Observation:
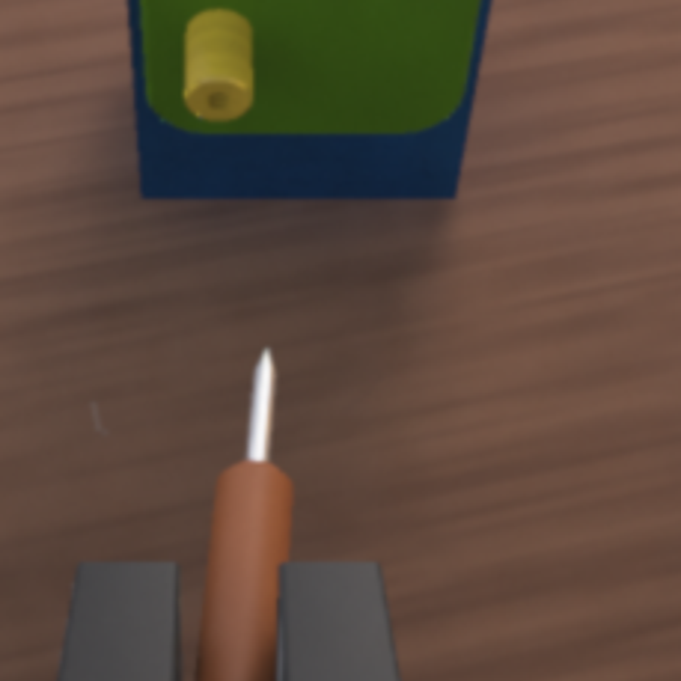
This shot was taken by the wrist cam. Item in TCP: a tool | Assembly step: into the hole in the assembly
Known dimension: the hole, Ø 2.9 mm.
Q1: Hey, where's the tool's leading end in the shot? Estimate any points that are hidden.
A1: (267, 348)
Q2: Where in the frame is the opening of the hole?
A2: (218, 101)
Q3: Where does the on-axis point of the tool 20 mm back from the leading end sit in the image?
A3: (250, 536)
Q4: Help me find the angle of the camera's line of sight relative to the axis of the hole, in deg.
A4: 48
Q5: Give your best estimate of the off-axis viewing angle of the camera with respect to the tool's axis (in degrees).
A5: 52
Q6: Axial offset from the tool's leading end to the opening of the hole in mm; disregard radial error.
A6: 32.7 mm
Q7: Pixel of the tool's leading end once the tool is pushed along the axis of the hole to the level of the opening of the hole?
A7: (262, 89)
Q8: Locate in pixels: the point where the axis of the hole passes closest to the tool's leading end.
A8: (217, 359)
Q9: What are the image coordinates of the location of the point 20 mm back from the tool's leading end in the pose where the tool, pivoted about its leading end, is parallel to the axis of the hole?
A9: (271, 548)
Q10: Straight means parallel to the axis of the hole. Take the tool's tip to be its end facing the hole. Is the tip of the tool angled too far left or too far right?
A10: Too far right
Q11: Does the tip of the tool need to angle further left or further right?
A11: Further left
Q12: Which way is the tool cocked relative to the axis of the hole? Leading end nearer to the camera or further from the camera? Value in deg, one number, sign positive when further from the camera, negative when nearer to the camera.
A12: 6
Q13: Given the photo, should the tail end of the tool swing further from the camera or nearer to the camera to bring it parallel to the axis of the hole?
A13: Further
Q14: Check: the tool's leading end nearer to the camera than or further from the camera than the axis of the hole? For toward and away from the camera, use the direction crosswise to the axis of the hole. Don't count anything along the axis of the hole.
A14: Nearer
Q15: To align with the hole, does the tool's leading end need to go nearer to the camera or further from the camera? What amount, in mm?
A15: 1.9 mm further
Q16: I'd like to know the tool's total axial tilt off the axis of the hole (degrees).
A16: 8
